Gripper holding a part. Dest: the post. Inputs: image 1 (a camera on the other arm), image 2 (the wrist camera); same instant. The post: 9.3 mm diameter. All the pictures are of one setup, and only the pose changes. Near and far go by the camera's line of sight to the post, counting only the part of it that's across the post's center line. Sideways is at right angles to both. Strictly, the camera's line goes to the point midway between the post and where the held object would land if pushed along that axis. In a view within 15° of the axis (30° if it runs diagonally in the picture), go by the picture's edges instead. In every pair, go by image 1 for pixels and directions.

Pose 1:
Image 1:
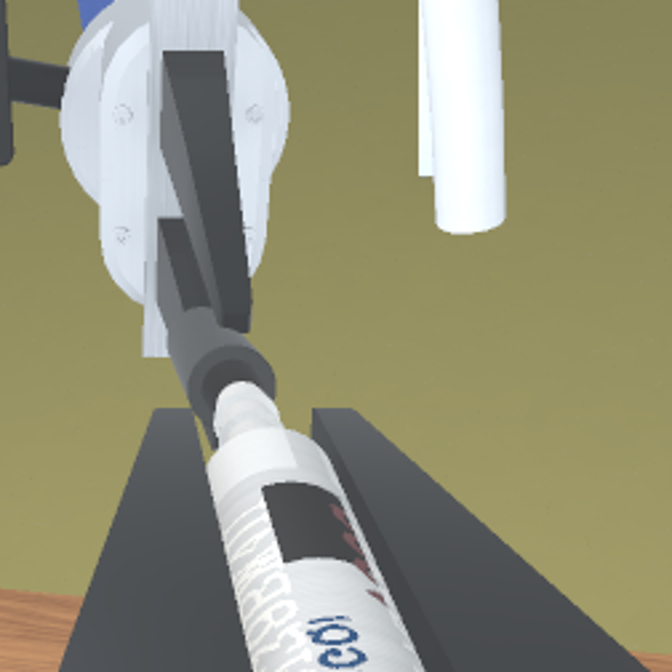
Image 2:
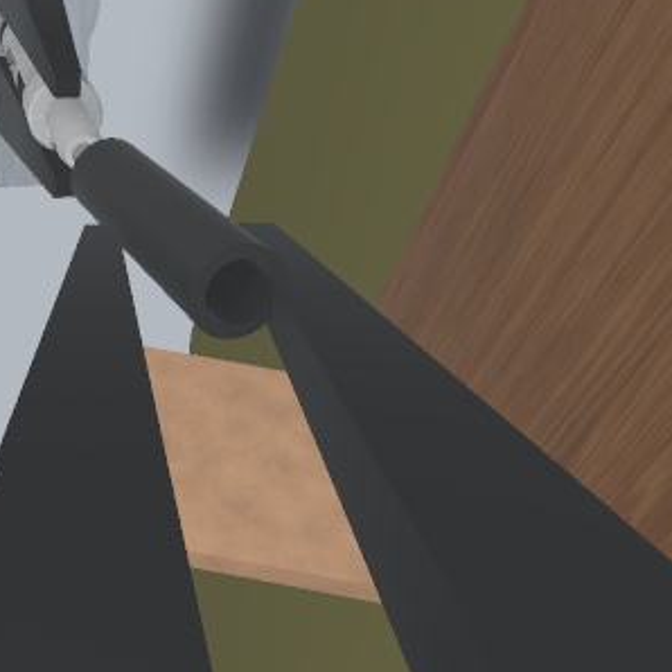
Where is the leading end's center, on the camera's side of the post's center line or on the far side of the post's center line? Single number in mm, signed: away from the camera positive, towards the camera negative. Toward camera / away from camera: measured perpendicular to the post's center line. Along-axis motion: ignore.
2
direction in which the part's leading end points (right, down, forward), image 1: [0.01, 0.23, -0.97]

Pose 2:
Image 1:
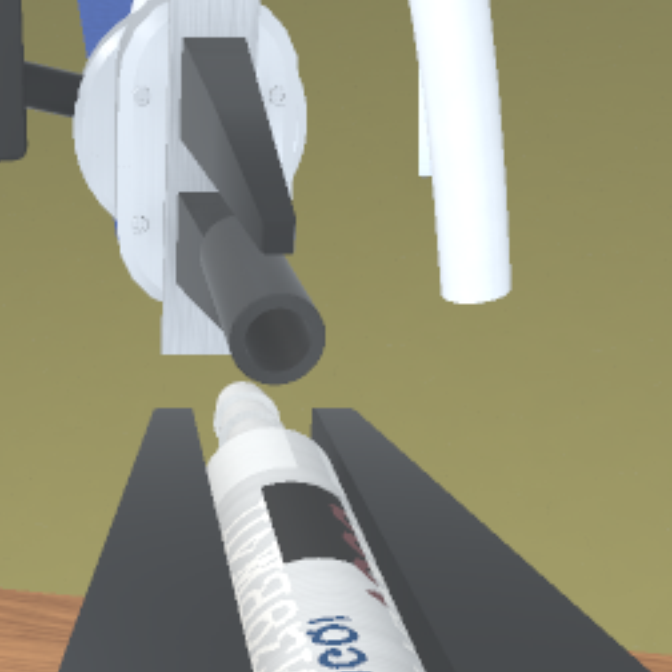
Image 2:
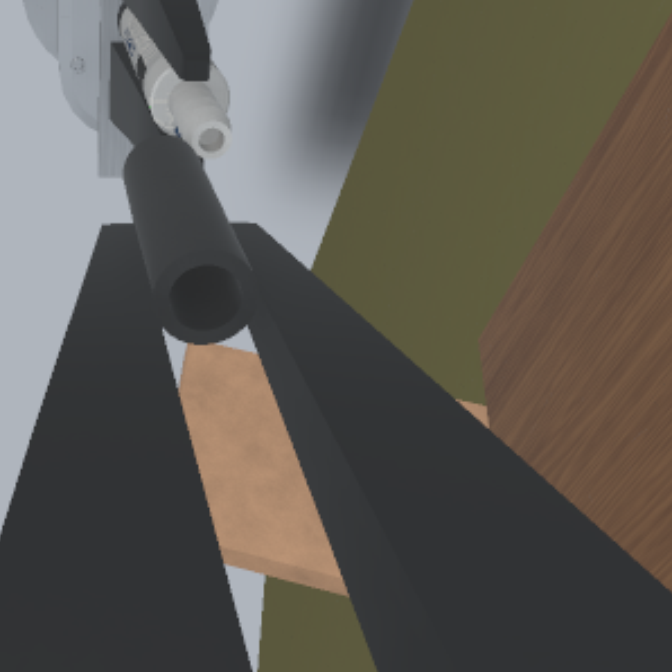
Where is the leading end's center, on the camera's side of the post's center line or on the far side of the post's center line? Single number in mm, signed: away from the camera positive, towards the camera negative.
-6
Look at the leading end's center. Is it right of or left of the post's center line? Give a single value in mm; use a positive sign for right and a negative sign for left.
8
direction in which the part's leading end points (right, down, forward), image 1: [0.00, 0.40, -0.92]

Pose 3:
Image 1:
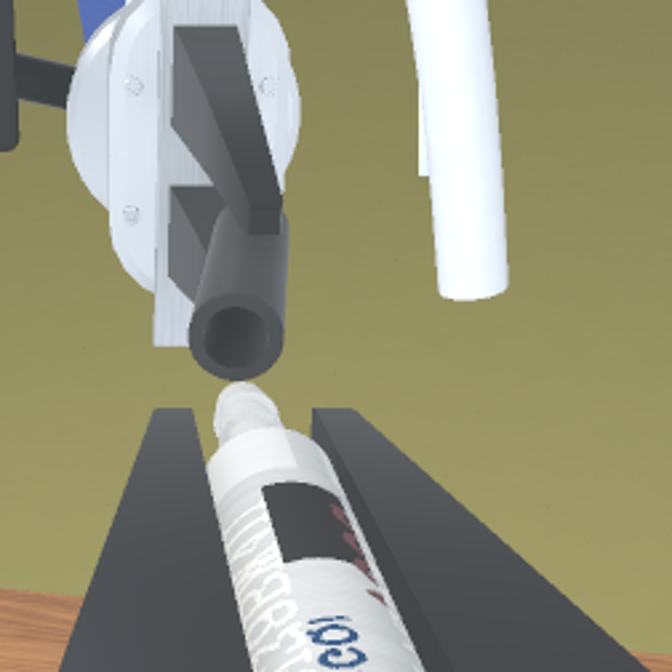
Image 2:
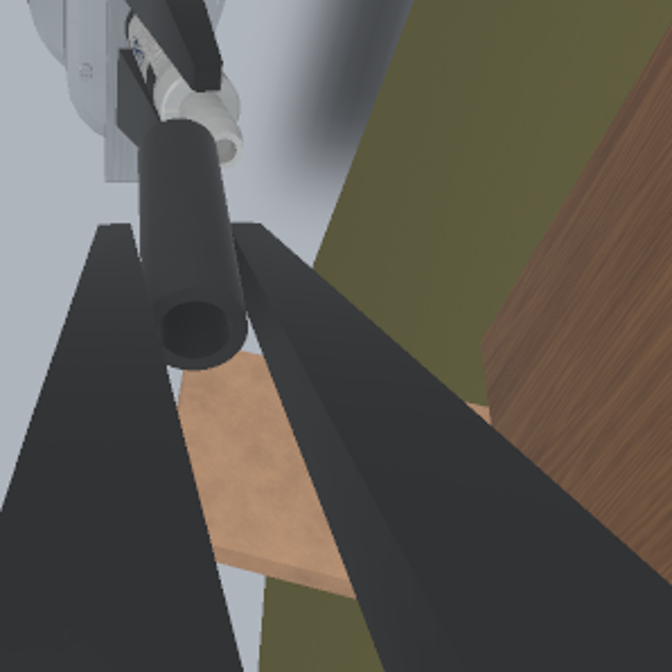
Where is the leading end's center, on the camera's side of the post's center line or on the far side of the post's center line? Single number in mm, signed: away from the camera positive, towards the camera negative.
-9
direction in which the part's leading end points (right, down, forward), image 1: [-0.16, 0.46, -0.87]

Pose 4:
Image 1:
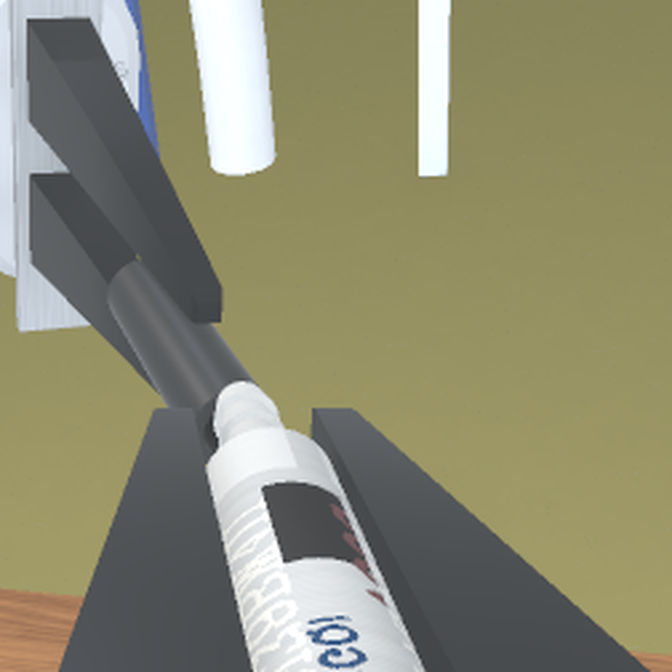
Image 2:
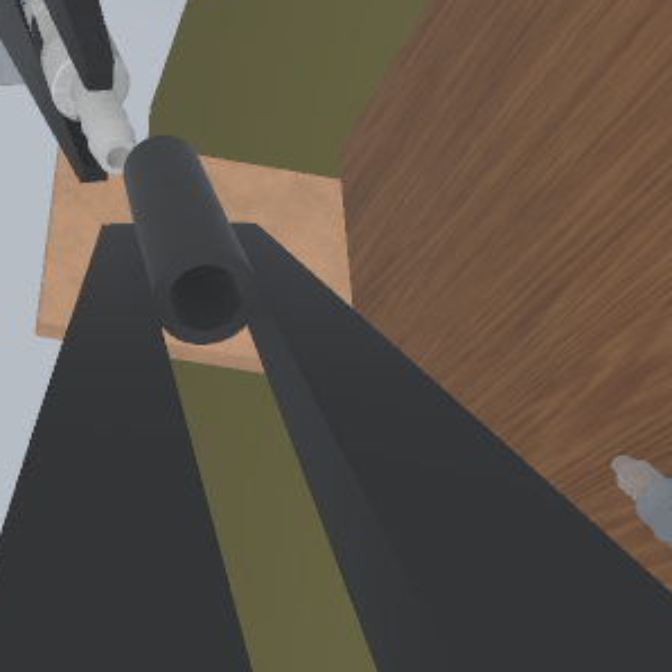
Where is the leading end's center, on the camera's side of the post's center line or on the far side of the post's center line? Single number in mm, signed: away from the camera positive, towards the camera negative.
6
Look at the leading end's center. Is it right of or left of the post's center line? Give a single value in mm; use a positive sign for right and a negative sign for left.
-2
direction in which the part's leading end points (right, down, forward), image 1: [0.23, 0.52, -0.82]

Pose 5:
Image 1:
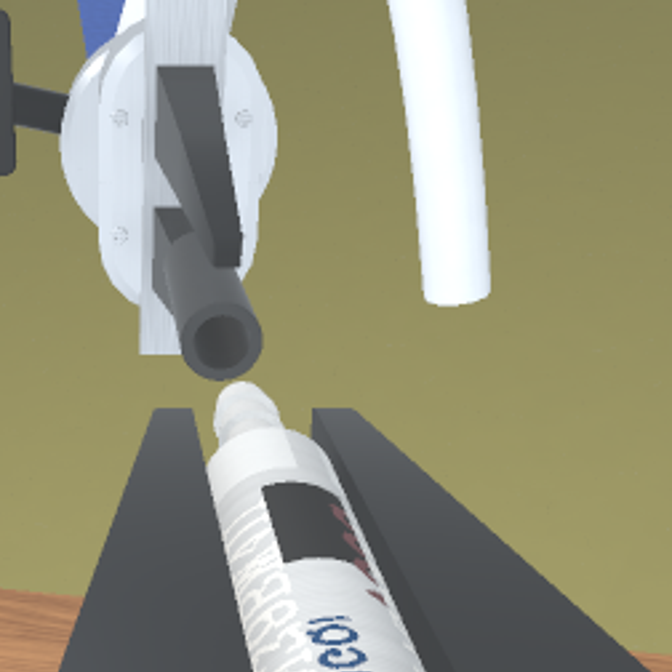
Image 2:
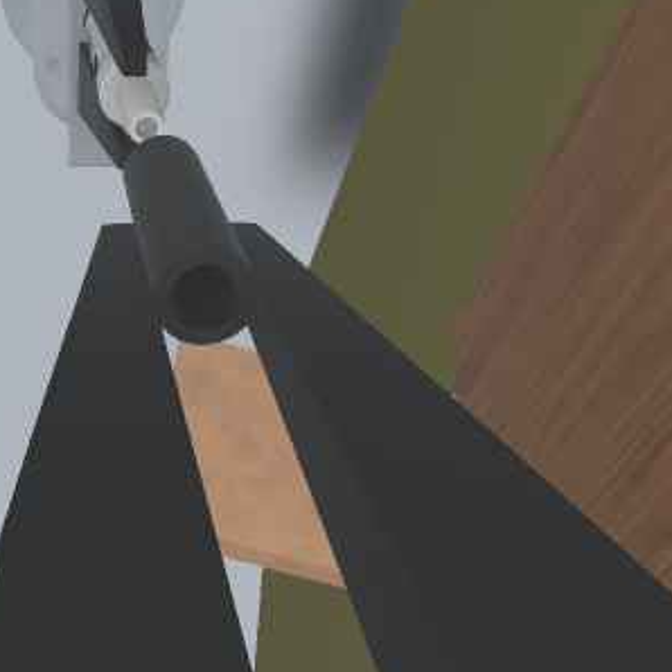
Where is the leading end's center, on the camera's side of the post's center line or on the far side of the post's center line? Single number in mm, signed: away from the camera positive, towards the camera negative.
0
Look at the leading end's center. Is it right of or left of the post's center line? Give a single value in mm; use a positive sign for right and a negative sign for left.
0
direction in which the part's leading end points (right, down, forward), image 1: [0.00, 0.40, -0.92]
